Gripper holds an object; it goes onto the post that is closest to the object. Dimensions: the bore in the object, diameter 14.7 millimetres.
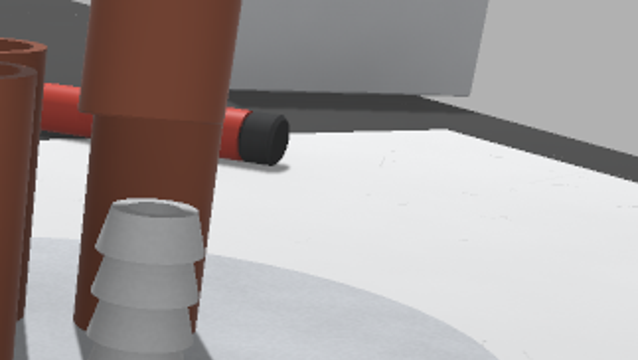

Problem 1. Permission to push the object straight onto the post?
No. Swing the object's upper end 7.5° towards the camera, pivoting on its lower end. Move the object 1.9 mm right. Then guide it straight on.
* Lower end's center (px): (150, 118)
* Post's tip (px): (154, 208)
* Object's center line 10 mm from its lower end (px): (161, 36)
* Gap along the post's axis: 11.4 mm
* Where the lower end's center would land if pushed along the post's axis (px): (140, 206)
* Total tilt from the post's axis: 7.6°
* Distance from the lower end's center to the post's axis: 1.9 mm
